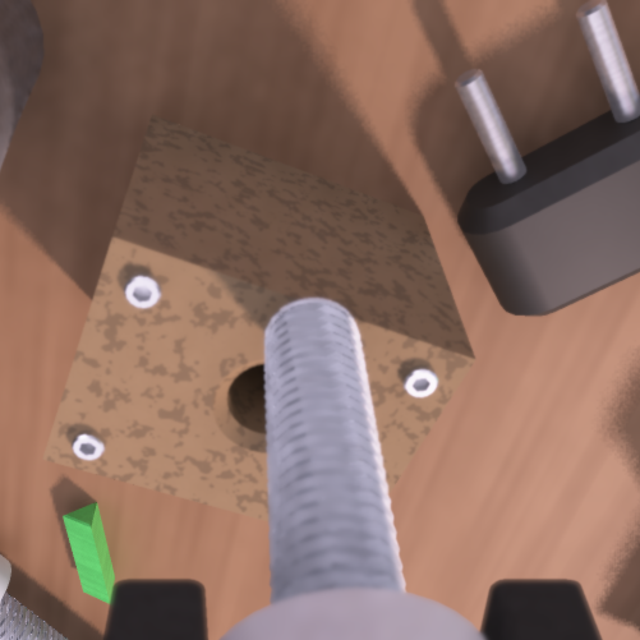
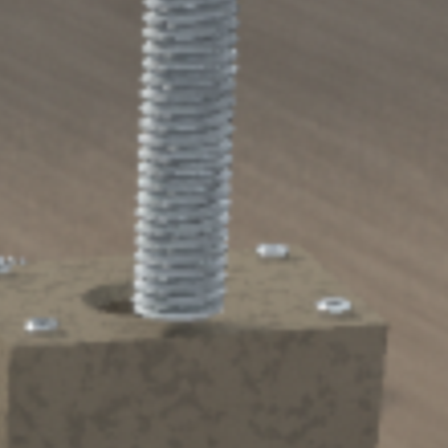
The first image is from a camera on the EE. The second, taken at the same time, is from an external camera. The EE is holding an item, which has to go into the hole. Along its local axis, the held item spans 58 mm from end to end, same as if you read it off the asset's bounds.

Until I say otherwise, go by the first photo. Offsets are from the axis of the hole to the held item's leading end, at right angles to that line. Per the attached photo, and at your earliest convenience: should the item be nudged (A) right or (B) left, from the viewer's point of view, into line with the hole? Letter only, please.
B
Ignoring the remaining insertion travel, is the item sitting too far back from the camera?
No.
